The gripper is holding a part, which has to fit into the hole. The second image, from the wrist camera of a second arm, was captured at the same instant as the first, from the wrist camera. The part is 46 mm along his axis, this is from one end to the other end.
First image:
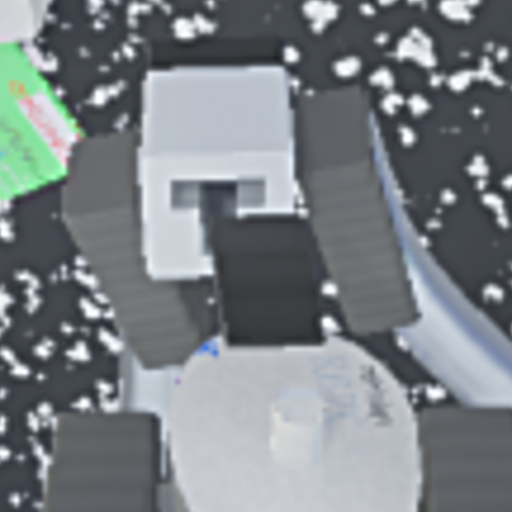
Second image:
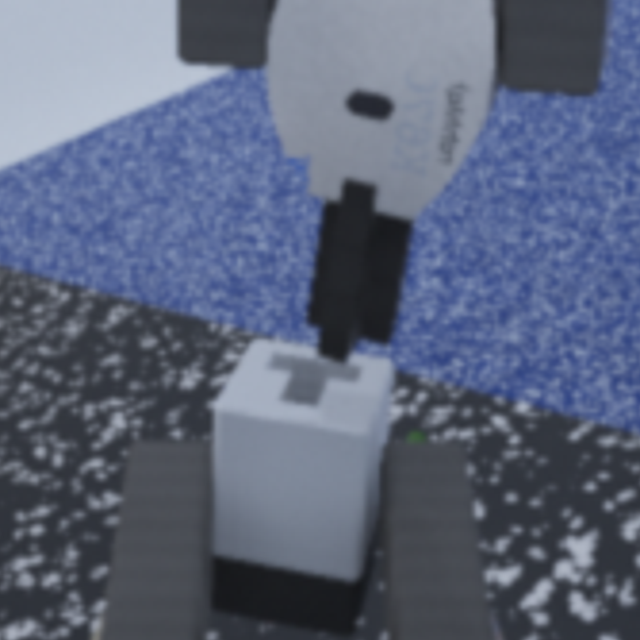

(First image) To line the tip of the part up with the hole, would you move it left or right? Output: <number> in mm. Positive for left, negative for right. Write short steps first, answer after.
Tip at (252, 248), hole at (219, 218)
Gap along the axis ≈ 5.0 mm
Pushed straight in, it lands at (251, 218)
Its miss has a component of 32.0 px right
Scale that way ≈ 9.57 px/mm
Offset = 32.0 / 9.57 = 3.3 mm
=> 3.3

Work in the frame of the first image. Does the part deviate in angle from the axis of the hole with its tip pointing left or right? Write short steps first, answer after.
Tip at (252, 248)
30 mm back along its center line: (289, 470)
If it were straight, that would be at (259, 471)
The difference has a component of 30.1 px right
At about 11.75 px/mm, that's 30.1 / 11.75 = 2.6 mm
Its back end leans asin(2.6 / 30) = 5° that way, so its tip points left
=> left

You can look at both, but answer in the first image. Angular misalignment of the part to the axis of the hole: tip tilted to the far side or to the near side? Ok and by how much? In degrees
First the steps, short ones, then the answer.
Tip at (252, 248)
30 mm back along its center line: (289, 470)
If it were straight, that would be at (259, 471)
The difference has a component of 0.4 px to the far side
At about 8.55 px/mm, that's 0.4 / 8.55 = 0.0 mm
Its back end leans asin(0.0 / 30) = 0° that way
=> 0°

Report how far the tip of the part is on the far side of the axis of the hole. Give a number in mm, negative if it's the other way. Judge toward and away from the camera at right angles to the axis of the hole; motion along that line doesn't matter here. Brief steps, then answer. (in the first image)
The first image: tip at (252, 248), hole at (219, 218)
The second image: tip at (342, 342), hole at (307, 380)
Let g be the gap along the axis, d the offset away from the first image's camera, and s the offset to the right in the first image
s ≈ 3.3 mm
In the first image it looks 3.1 mm out along the axis: 0.61 g + 0.79 d - 0.01 s = 3.1
In the second image it looks 4.1 mm out along the axis: 0.88 g - 0.47 d - 0.09 s = 4.1
Solving: g = 5.0 mm, d = 0.1 mm
=> 0.1

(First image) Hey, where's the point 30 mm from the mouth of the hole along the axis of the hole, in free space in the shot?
(219, 428)

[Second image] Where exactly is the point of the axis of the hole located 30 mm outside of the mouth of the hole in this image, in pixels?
(325, 100)

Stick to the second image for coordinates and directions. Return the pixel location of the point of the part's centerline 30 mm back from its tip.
(388, 58)

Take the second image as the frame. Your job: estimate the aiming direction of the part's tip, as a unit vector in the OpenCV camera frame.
[-0.14, 0.95, 0.29]

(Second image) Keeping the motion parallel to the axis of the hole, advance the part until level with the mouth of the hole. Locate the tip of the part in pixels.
(339, 386)

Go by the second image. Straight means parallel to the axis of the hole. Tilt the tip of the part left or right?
Right

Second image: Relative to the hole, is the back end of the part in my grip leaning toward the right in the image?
Yes
